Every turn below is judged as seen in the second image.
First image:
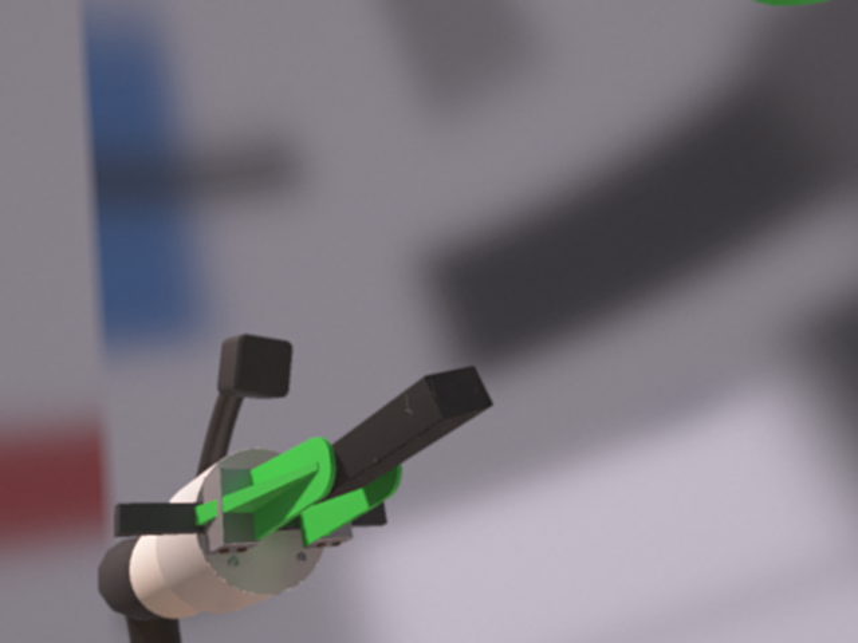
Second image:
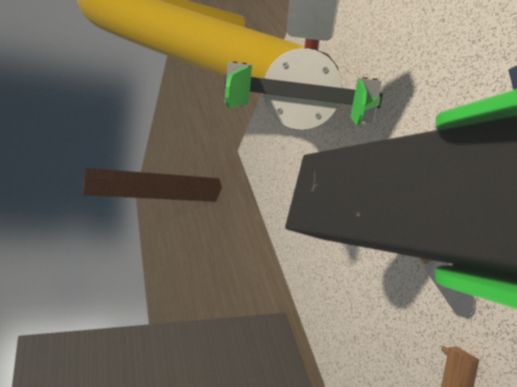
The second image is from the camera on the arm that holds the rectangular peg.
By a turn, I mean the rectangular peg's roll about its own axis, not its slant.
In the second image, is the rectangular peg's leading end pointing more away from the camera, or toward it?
Away
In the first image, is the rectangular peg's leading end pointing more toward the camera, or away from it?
Toward
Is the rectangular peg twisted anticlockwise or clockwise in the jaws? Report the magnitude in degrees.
16° clockwise
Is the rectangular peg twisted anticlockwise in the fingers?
No
